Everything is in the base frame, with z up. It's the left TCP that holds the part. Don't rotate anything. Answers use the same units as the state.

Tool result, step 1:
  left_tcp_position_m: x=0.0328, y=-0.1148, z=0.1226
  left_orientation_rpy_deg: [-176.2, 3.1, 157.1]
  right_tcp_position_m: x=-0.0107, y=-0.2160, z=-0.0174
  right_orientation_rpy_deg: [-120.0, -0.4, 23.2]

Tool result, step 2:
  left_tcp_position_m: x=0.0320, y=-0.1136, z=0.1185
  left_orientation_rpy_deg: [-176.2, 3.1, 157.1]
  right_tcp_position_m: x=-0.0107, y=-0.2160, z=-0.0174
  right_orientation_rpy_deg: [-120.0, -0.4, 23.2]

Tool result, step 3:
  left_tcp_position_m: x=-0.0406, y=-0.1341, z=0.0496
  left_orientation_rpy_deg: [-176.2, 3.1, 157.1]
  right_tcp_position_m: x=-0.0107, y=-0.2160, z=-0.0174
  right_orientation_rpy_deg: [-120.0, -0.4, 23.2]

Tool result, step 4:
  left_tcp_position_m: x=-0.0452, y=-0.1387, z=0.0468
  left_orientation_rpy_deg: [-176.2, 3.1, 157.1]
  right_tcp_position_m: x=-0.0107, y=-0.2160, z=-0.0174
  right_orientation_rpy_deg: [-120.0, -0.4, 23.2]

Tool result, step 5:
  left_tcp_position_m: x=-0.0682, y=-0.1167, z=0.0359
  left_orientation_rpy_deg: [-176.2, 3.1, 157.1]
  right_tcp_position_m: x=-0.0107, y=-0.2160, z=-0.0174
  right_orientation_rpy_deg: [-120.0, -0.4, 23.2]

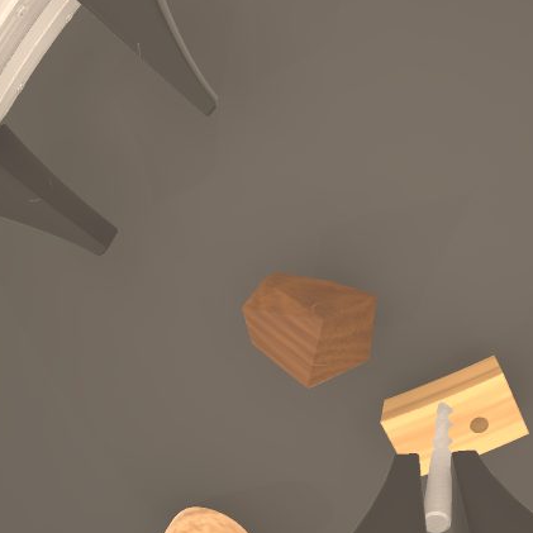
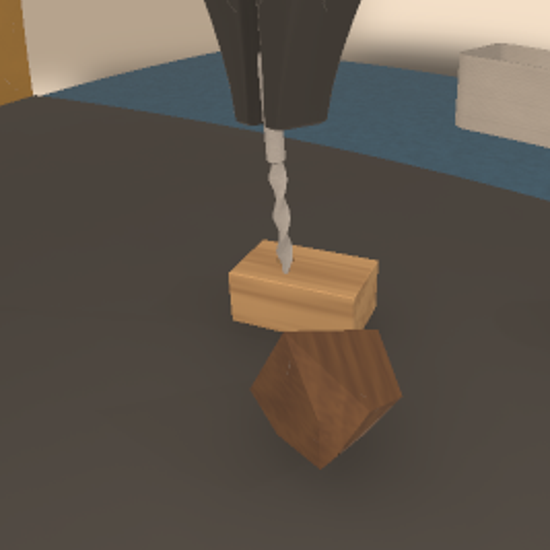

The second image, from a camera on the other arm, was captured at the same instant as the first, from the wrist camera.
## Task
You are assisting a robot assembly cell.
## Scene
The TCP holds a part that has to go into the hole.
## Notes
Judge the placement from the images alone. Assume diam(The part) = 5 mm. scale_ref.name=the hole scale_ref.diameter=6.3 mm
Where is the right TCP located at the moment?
x=-0.0107, y=-0.2160, z=-0.0174
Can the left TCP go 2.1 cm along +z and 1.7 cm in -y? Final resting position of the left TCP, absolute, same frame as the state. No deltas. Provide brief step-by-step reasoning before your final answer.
Now at x=-0.0682, y=-0.1167, z=0.0359
Move by x=0.0000, y=-0.0170, z=0.0210
x: -0.0682 + 0.0000 = -0.0682
y: -0.1167 - 0.0170 = -0.1337
z: 0.0359 + 0.0210 = 0.0569
Answer: x=-0.0682, y=-0.1337, z=0.0569
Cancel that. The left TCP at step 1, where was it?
x=0.0328, y=-0.1148, z=0.1226
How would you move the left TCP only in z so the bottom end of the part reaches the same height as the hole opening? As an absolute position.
x=-0.0682, y=-0.1167, z=0.0307
